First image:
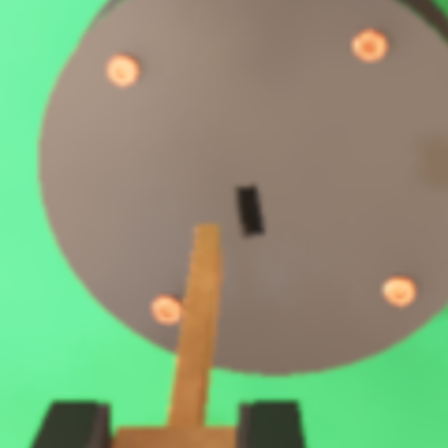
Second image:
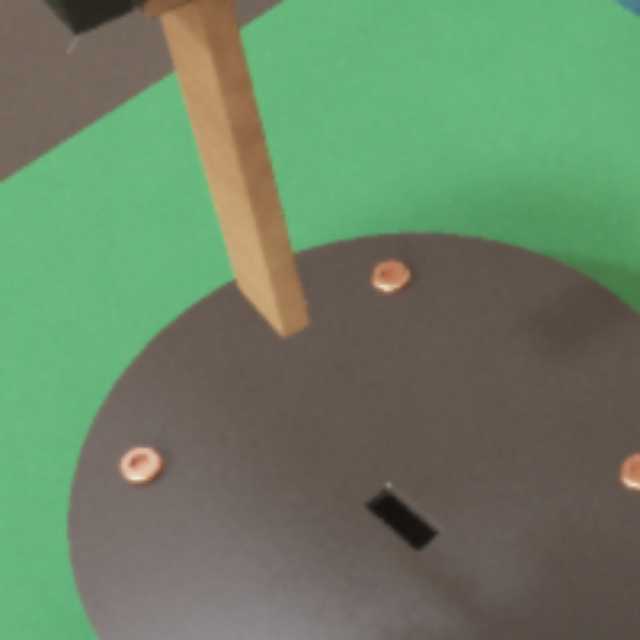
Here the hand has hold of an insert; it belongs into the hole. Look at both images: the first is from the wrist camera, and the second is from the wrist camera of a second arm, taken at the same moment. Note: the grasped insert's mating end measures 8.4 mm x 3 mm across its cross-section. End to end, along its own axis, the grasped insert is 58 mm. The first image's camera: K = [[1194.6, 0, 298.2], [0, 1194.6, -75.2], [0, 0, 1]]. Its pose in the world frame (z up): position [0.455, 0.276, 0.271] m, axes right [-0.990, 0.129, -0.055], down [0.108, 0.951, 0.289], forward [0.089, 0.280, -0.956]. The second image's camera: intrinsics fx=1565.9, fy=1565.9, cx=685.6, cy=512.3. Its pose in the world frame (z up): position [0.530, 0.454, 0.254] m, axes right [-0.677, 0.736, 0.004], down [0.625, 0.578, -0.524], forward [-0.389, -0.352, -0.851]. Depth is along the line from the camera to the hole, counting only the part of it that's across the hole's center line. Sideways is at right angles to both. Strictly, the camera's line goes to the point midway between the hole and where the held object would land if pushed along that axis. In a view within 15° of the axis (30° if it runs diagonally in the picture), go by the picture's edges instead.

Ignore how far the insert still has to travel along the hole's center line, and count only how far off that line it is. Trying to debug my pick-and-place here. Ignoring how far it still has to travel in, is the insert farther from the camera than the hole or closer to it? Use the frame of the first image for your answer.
Closer
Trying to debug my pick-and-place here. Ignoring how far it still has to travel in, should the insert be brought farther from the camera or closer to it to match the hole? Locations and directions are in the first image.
Farther
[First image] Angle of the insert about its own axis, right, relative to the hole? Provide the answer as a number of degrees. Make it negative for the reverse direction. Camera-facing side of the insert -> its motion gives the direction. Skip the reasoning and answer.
+7
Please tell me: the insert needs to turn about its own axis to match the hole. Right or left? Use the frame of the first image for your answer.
Left
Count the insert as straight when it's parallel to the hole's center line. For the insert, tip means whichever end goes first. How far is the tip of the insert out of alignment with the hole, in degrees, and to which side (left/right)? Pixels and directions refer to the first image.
3 degrees, left
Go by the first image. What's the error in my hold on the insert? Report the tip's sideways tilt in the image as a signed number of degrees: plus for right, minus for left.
-3°
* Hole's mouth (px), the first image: (250, 212)
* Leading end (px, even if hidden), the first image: (209, 249)
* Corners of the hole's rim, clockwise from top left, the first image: (235, 188), (257, 186), (265, 236), (243, 237)
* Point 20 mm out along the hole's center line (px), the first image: (237, 286)
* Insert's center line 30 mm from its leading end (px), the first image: (190, 401)
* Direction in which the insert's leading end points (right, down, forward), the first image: [0.00, -0.28, 0.96]
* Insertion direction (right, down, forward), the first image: [0.05, -0.29, 0.96]
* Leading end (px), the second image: (275, 308)
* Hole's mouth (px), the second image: (402, 516)
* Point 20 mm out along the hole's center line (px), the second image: (372, 412)
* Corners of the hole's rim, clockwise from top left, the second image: (364, 503), (387, 484), (441, 530), (418, 549)
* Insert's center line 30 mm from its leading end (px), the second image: (210, 63)
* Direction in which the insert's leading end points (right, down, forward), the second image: [-0.04, 0.56, 0.83]
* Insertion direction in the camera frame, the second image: [0.00, 0.52, 0.85]
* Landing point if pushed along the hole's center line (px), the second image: (329, 466)
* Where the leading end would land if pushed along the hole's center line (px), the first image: (232, 149)
